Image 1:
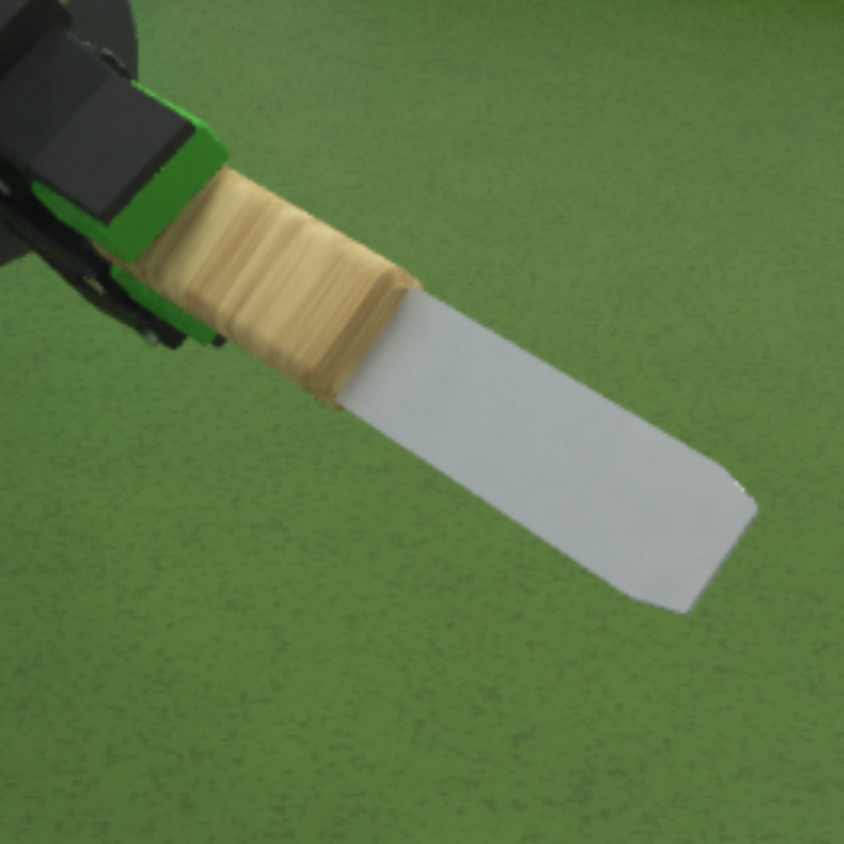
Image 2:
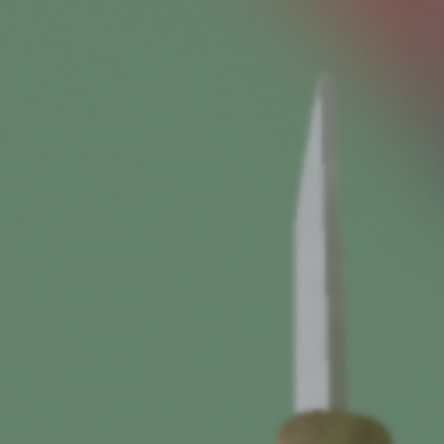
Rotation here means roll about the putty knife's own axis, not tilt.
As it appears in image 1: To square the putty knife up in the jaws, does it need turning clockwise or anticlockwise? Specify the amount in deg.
10 deg clockwise
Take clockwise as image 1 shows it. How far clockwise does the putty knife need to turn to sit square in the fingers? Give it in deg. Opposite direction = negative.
10
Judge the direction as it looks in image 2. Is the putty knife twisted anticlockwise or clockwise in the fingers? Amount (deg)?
10 deg clockwise
